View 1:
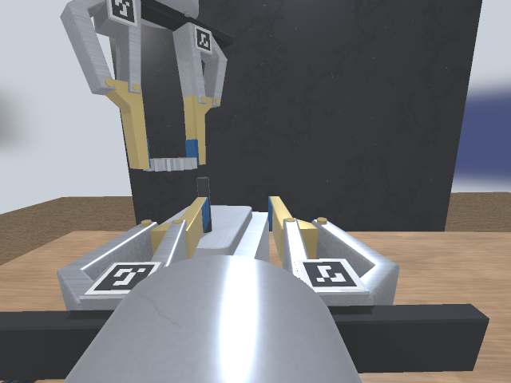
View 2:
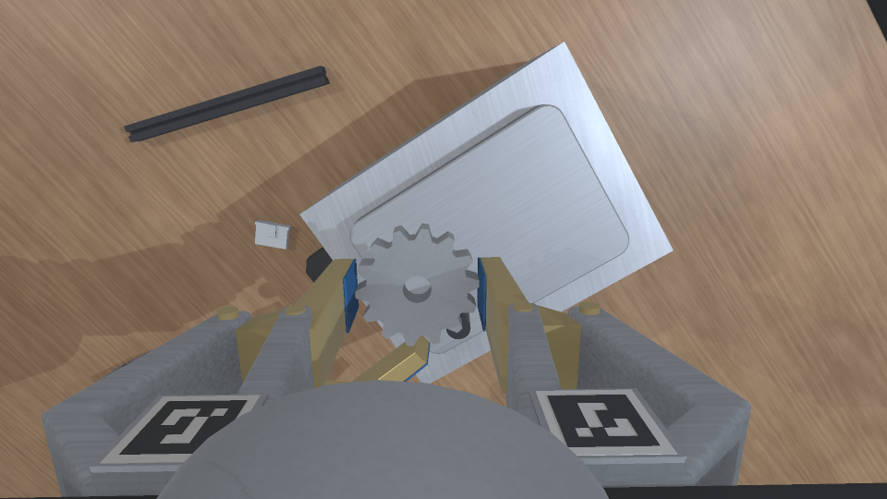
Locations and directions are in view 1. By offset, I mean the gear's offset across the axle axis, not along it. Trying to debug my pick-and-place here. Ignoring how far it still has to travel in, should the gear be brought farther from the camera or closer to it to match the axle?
Closer

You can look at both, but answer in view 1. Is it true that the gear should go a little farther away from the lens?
No

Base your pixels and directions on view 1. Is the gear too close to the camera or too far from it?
Too far

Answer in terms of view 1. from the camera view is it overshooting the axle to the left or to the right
to the left

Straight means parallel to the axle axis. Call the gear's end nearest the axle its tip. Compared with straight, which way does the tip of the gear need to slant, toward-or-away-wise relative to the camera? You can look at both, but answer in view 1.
Away from the camera
